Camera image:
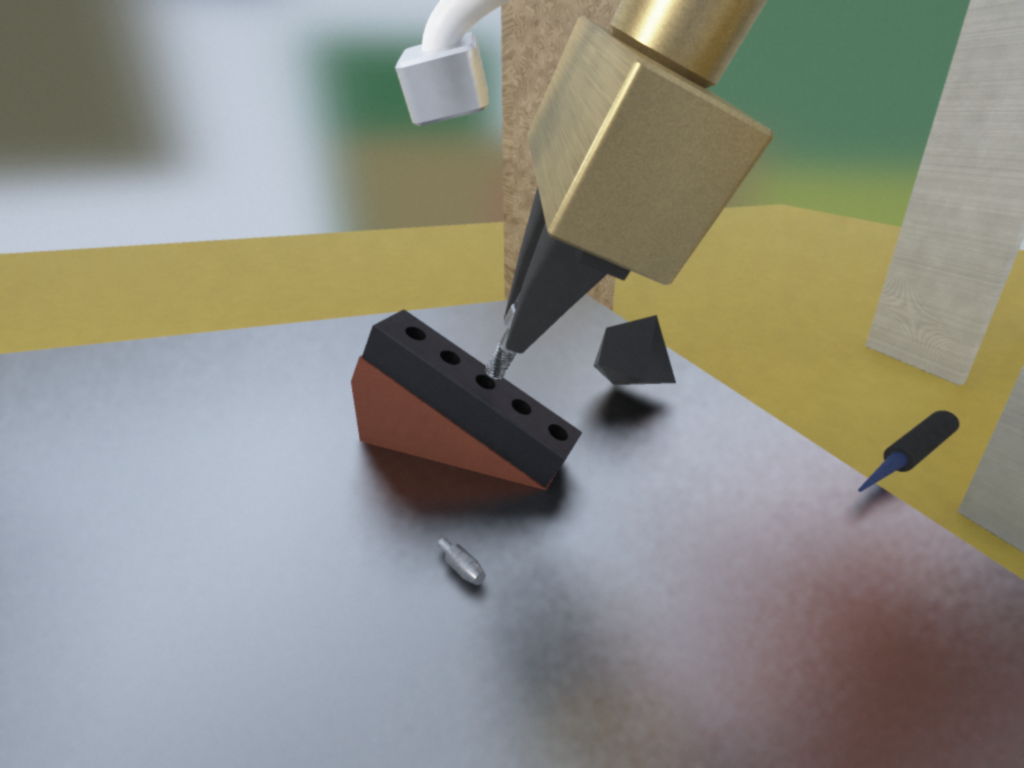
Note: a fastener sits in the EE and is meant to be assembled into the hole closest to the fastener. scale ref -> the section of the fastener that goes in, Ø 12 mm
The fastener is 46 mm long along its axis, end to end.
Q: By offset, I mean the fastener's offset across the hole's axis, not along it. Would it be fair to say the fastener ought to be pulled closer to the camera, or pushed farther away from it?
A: pushed

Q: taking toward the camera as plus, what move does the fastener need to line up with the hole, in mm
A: -2.3 mm

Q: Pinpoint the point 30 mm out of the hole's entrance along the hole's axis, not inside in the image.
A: (505, 344)

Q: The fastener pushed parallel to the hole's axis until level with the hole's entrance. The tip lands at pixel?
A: (487, 385)

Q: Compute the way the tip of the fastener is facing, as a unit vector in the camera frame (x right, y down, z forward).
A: [-0.41, 0.71, 0.56]

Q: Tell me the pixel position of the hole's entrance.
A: (485, 381)

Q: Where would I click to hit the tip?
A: (494, 373)

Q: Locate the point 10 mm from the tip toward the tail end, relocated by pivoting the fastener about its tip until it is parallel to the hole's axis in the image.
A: (500, 360)

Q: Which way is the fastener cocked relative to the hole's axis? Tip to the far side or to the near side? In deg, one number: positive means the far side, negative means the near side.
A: 1

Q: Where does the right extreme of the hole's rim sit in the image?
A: (495, 387)

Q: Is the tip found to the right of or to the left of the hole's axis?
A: right
